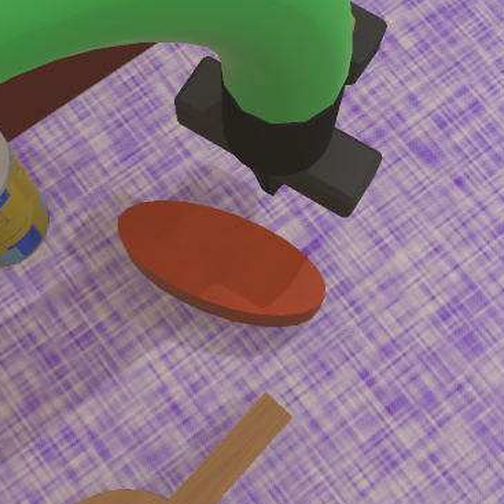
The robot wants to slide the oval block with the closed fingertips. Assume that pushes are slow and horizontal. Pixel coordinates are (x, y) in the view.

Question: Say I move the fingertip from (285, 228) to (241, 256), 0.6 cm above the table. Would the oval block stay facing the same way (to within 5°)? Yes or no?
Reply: Yes
